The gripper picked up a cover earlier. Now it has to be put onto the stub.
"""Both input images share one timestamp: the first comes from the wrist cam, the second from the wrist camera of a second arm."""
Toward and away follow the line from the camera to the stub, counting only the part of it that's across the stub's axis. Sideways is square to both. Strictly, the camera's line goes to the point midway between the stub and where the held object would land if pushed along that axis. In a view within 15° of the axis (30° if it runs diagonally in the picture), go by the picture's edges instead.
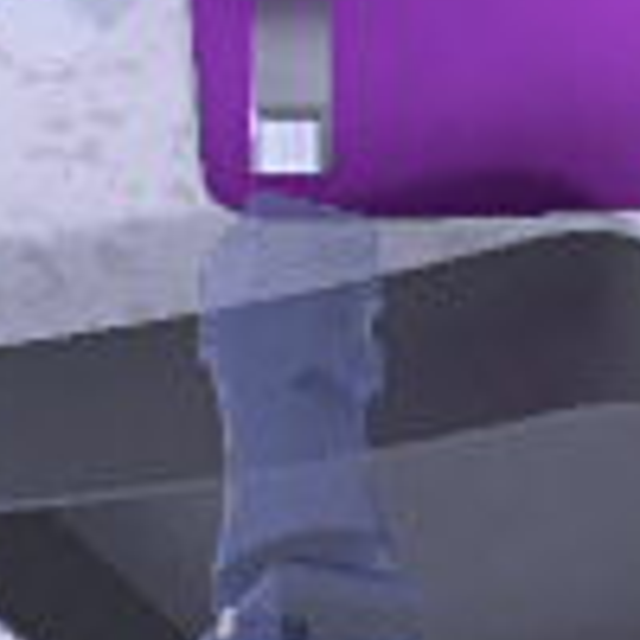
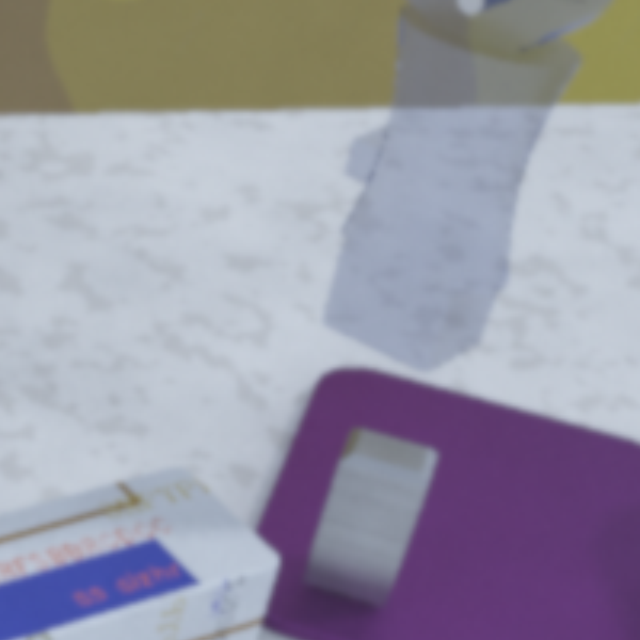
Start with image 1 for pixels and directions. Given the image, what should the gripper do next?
Swing the cover's tail end 3° left, pivoting on its leading end. Roll it 24° counterclockwise, as seen from its tail end. Move the cover 4.0 mm farther from the camera. Then slide it straight on.

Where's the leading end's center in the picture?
(286, 248)

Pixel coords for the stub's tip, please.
(289, 148)

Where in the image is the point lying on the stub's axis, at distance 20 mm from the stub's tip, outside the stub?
(286, 277)

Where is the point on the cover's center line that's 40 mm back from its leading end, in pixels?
(299, 559)

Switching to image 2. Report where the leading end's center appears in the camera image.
(399, 333)

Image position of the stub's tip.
(391, 450)

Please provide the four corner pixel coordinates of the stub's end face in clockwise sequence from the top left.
(361, 429), (429, 448), (421, 472), (353, 453)

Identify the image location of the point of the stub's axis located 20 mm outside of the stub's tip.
(431, 333)

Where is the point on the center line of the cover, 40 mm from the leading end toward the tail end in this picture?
(482, 54)

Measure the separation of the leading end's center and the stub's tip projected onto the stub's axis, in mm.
18.8 mm

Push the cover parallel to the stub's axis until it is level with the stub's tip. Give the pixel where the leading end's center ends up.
(364, 443)

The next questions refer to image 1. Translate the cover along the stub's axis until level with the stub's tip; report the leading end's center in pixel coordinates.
(288, 126)
